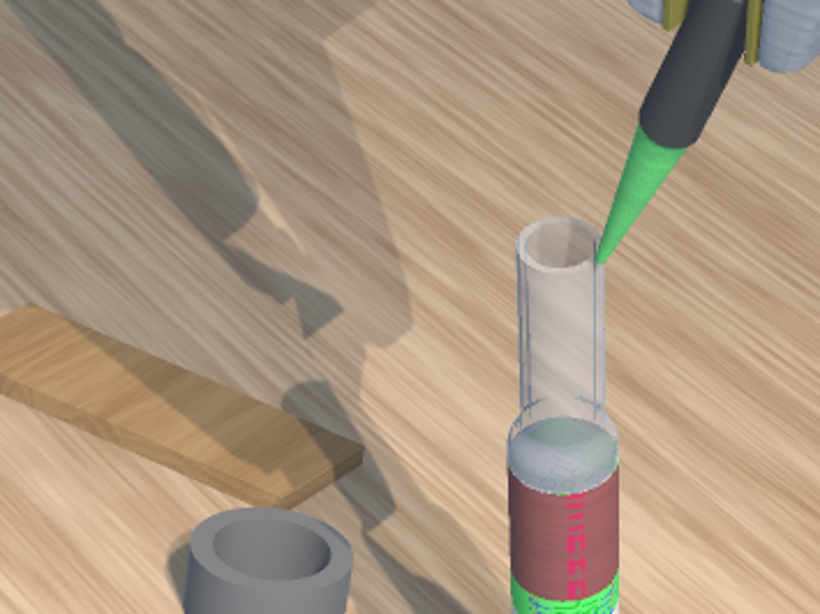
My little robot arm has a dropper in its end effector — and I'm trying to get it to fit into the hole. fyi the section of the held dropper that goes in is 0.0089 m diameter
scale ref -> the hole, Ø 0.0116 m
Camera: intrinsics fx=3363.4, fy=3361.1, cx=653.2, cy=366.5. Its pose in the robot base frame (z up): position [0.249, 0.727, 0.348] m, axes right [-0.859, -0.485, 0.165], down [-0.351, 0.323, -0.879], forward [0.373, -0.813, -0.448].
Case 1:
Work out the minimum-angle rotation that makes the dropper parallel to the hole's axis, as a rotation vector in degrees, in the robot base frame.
[4, 20, -7]
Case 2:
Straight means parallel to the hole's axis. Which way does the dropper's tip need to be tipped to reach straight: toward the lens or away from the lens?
Toward the lens, by 15°.
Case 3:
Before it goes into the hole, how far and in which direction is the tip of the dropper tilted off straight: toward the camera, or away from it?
15° away from the camera
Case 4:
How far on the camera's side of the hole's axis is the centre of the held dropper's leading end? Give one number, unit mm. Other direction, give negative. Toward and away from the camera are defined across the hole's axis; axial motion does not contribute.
5.7
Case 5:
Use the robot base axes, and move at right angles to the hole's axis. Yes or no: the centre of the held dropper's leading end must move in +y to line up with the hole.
No
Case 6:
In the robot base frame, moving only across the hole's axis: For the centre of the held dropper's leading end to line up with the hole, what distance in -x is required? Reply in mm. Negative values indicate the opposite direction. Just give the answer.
-8.5
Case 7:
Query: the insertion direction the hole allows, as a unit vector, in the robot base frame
[0.00, -0.31, -0.95]
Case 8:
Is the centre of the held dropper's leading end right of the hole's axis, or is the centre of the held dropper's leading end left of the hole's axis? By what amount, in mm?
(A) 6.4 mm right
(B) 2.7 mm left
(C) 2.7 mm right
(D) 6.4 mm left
A
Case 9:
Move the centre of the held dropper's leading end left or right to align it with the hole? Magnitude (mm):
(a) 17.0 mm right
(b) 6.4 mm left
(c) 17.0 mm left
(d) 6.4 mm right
b
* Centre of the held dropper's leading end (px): [599, 260]
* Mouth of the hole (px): [560, 244]
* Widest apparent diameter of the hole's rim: 71 px
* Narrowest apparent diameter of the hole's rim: 46 px
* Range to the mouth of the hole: 54.7 cm
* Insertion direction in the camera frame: [-0.01, 0.74, 0.68]
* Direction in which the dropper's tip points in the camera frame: [-0.29, 0.52, 0.80]
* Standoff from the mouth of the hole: 1.6 mm
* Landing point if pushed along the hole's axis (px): [600, 267]
